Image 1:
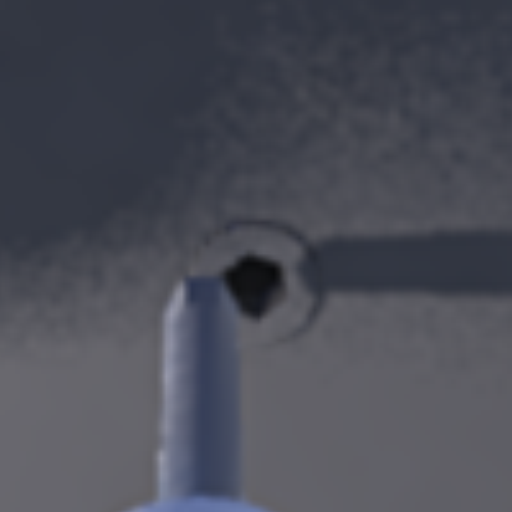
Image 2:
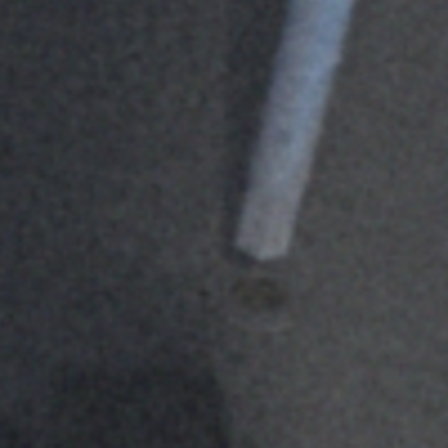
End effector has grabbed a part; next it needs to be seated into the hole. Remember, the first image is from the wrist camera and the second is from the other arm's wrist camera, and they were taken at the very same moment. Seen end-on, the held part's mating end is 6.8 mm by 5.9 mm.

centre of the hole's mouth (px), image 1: [254, 286]
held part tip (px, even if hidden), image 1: [202, 305]
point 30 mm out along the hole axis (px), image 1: [263, 379]
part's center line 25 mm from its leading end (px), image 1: [202, 388]
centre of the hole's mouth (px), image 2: [258, 291]
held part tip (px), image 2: [260, 243]
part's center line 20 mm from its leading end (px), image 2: [293, 111]
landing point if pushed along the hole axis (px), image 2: [242, 318]
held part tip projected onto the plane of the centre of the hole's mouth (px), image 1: [201, 271]

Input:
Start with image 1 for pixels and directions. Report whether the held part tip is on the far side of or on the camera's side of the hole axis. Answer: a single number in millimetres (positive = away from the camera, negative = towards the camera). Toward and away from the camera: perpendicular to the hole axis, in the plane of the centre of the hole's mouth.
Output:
-2

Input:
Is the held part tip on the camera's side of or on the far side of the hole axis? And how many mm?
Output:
camera's side, 2 mm

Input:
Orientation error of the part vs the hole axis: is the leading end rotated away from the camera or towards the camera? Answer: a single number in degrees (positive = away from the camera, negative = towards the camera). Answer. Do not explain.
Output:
-0.2

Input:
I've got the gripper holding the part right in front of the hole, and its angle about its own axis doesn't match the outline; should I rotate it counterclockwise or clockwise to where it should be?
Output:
Rotate it 19.0° clockwise.

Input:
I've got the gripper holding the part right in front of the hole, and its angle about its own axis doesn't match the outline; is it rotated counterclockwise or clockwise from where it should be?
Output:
It's rotated 19.0° counterclockwise from where it should be.

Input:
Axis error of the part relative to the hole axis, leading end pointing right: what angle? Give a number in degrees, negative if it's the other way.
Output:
0.6

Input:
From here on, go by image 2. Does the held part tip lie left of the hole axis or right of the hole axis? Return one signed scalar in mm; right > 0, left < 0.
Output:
-1

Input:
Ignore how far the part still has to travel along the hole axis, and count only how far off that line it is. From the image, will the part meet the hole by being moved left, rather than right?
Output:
No

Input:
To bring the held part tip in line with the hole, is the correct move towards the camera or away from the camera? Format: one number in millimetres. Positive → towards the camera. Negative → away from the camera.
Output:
-6
